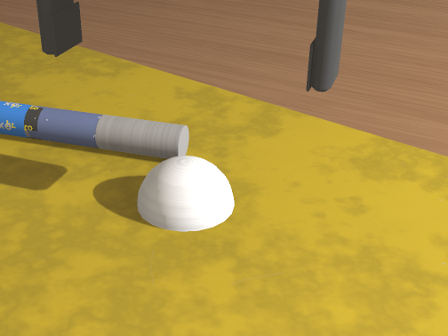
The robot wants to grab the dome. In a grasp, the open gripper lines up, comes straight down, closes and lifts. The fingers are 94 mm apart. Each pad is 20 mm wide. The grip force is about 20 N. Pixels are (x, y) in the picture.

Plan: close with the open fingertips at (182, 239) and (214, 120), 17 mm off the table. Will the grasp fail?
Yes.
